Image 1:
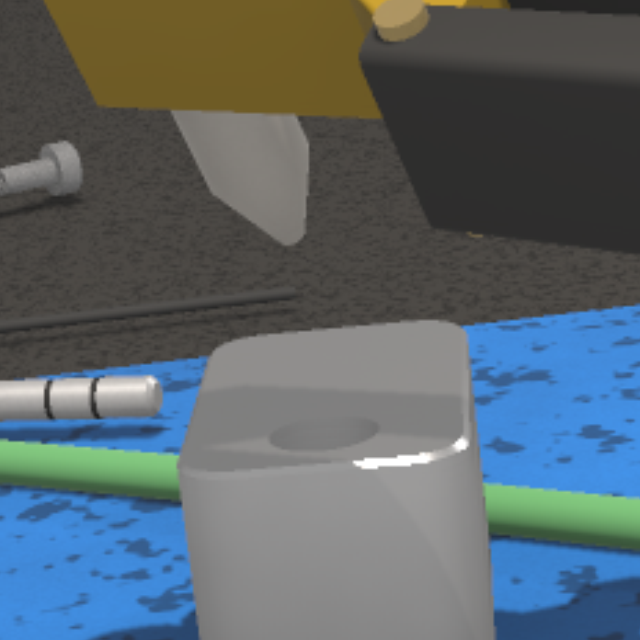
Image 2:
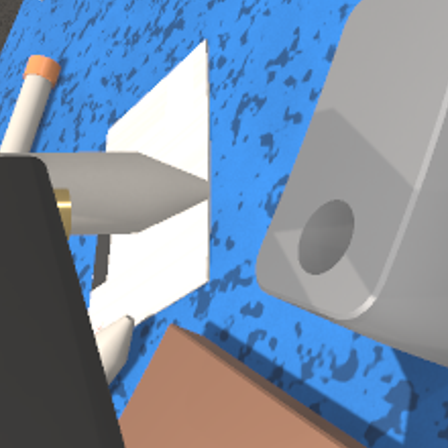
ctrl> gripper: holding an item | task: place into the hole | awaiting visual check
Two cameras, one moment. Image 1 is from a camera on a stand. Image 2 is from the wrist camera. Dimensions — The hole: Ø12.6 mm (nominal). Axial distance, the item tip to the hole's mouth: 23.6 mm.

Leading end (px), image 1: (292,235)
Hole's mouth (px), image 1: (323,433)
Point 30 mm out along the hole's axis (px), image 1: (292,175)
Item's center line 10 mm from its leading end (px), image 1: (260,169)
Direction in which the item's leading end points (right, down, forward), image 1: [0.40, 0.73, 0.56]
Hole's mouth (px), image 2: (325,236)
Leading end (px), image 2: (206,190)
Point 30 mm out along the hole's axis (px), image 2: (179,163)
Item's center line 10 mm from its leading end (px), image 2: (140,192)
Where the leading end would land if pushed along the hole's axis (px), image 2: (318,245)
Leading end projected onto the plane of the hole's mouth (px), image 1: (316,438)
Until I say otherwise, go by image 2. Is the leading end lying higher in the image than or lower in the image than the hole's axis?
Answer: Lower
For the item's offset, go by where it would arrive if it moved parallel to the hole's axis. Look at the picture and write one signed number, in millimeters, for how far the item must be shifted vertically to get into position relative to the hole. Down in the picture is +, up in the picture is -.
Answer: -1.7 mm
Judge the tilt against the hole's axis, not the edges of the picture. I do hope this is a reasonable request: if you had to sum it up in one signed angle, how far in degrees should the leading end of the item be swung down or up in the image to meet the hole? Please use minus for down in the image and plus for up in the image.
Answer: -27°
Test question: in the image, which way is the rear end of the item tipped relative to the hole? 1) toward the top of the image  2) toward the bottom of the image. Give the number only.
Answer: 2
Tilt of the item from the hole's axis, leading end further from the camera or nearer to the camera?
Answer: Nearer
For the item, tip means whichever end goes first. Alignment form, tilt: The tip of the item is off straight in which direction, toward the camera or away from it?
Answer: The tip is off straight by 10° toward the camera.
